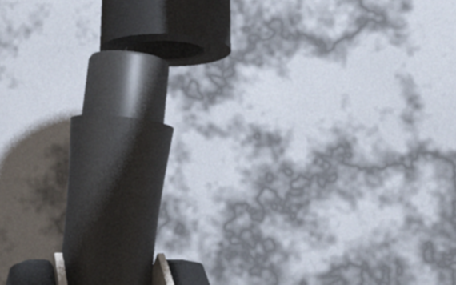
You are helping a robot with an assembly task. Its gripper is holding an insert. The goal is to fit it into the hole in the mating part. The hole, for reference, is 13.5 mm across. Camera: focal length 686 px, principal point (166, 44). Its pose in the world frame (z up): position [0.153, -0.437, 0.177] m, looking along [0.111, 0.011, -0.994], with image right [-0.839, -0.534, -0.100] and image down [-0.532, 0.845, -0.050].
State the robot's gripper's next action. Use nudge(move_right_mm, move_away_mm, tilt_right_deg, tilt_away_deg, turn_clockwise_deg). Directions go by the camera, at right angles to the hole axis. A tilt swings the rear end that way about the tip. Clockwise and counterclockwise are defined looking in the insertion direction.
nudge(6.0, 7.2, 5, -1, 0)

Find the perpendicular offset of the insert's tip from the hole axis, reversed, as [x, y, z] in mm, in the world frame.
[-5.1, -1.3, -7.7]

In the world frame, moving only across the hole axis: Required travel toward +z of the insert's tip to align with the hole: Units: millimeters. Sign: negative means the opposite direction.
-7.7
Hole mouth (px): (165, 51)
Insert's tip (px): (129, 60)
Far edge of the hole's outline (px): (164, 60)
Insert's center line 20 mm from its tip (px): (115, 185)
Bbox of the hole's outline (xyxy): [126, 41, 203, 60]
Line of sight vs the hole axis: 75.4°
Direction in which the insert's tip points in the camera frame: [0.09, -0.96, 0.25]
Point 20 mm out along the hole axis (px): (163, 168)
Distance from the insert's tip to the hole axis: 9.3 mm
